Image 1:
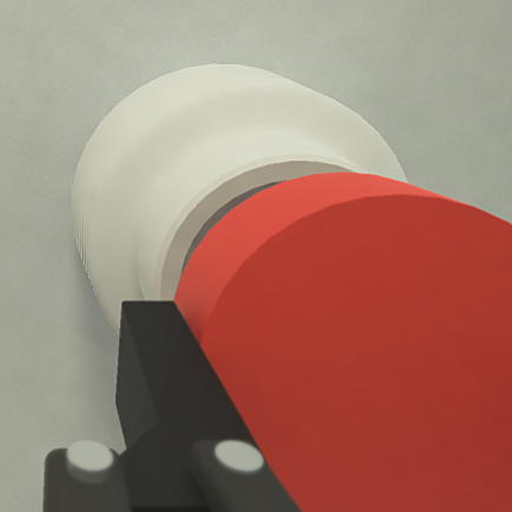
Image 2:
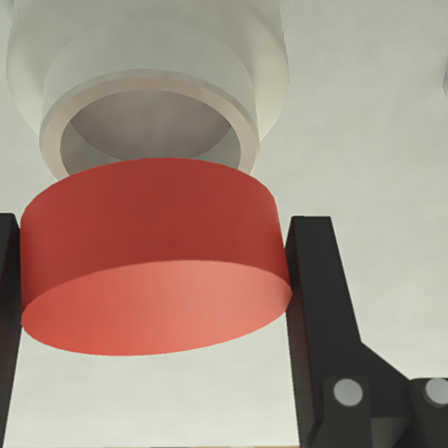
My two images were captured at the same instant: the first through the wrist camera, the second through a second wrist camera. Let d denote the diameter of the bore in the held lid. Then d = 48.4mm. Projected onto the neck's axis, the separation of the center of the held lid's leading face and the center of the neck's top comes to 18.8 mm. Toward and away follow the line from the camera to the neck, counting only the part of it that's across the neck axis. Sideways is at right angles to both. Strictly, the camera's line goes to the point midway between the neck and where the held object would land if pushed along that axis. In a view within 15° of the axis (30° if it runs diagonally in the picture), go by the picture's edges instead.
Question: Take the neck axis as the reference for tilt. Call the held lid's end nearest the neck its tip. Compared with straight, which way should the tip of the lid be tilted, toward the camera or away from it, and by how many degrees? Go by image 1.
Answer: Toward the camera, 9°
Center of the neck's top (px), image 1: (291, 286)
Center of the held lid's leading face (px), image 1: (340, 338)
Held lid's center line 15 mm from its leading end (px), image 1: (383, 376)
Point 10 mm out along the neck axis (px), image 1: (315, 311)
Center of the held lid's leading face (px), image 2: (152, 227)
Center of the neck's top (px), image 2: (152, 157)
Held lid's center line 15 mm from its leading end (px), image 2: (159, 295)
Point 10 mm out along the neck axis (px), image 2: (152, 193)
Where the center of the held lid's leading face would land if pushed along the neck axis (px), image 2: (152, 157)
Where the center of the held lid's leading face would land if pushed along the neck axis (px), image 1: (291, 286)
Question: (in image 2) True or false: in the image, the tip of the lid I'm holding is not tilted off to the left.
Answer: False
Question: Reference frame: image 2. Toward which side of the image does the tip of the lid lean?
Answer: Left
